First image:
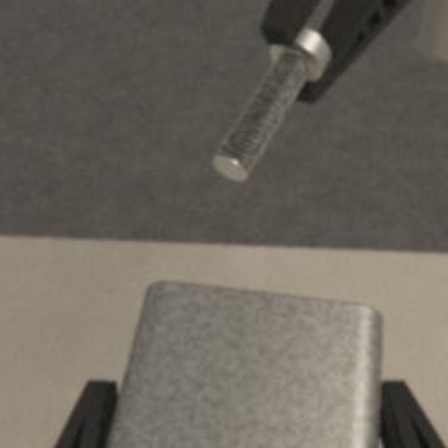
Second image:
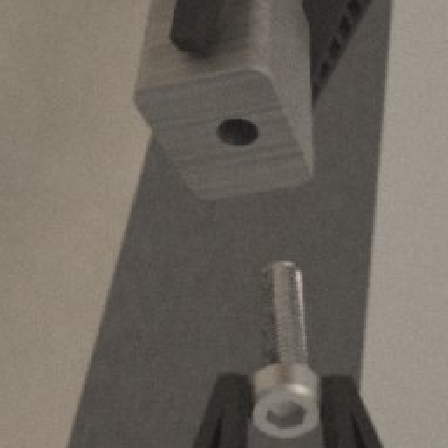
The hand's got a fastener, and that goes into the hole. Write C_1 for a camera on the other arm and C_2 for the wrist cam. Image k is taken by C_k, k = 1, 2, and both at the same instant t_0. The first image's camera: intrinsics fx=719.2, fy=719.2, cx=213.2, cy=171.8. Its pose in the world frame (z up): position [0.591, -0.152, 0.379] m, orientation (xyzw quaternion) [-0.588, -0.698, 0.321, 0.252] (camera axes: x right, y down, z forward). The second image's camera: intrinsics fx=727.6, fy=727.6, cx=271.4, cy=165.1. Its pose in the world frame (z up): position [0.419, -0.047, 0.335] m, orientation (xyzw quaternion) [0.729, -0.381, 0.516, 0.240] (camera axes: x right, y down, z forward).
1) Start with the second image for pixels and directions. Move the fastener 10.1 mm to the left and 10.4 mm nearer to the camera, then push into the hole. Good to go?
No. Tilt the fastener's tail end 22° further from the camera, pivoting on its leading end. Then make that move, and push it straight in.

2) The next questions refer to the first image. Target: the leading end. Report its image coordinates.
(228, 169)

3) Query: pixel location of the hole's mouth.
(276, 325)

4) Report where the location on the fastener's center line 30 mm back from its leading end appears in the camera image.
(295, 62)

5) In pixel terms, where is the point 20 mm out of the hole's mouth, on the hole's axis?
(288, 232)

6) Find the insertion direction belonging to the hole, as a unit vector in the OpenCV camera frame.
[-0.17, 0.78, -0.60]

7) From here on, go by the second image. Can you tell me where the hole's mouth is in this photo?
(237, 132)

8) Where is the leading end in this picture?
(281, 276)

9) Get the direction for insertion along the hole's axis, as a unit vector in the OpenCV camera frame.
[0.01, -0.78, 0.62]

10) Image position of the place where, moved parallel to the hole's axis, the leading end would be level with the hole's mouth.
(281, 163)

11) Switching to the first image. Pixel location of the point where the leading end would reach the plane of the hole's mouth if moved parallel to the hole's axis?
(201, 299)

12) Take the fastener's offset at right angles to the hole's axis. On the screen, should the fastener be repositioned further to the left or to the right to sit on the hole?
It should be repositioned further to the right.

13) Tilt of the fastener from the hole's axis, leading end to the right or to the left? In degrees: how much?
left, 19°

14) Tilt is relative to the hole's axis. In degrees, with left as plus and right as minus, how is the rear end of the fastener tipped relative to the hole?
-19°
